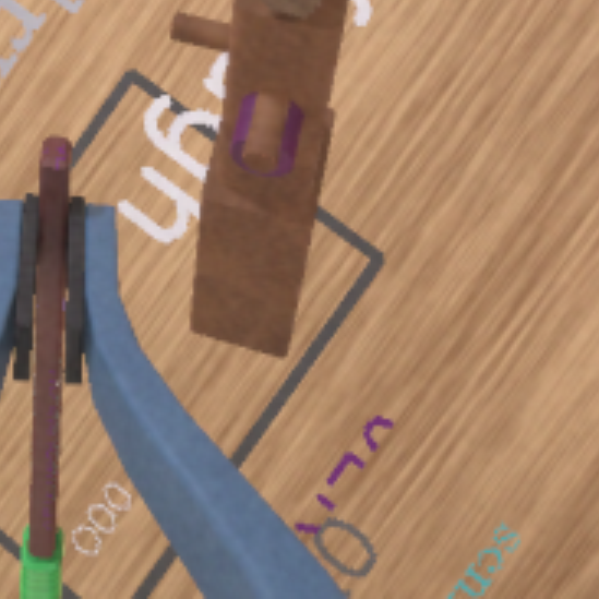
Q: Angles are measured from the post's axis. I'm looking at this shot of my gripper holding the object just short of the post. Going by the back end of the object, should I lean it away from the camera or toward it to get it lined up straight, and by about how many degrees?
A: Away from the camera, 22°
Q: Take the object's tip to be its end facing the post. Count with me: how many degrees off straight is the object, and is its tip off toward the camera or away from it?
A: 22 degrees, away from the camera.
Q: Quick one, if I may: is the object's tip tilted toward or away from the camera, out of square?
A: Away
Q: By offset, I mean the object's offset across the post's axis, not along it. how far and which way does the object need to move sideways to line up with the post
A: 21.2 mm left
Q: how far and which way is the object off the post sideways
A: 21.2 mm right
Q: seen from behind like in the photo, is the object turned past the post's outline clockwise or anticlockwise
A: clockwise
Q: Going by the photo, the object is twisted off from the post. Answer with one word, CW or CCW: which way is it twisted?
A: CW
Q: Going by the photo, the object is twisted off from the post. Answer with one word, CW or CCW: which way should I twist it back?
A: CCW
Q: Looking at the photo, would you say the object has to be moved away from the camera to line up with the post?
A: Yes
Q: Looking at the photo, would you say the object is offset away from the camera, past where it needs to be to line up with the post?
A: No
